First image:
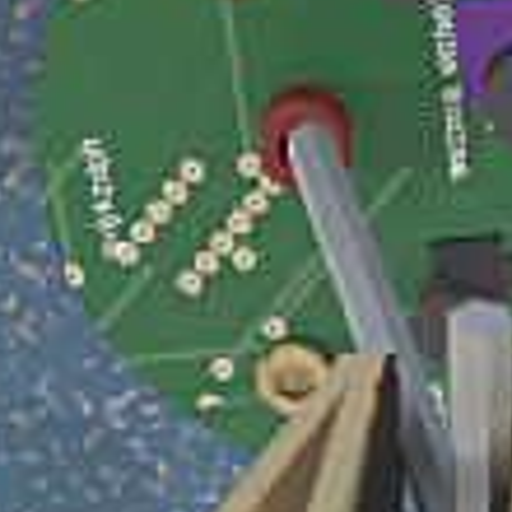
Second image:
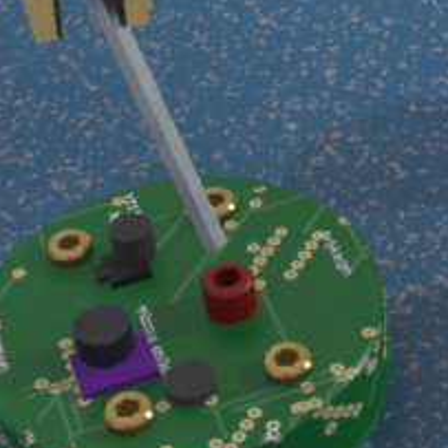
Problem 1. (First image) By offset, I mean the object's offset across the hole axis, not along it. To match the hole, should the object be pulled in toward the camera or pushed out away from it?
Pushed out
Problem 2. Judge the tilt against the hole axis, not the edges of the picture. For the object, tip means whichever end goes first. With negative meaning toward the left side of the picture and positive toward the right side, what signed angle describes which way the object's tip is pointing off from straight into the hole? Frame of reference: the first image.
-14°
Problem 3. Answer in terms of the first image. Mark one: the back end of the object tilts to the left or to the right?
right
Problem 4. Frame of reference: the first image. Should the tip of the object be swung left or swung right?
It should be swung right.
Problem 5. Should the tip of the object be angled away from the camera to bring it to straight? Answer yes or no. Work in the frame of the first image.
yes
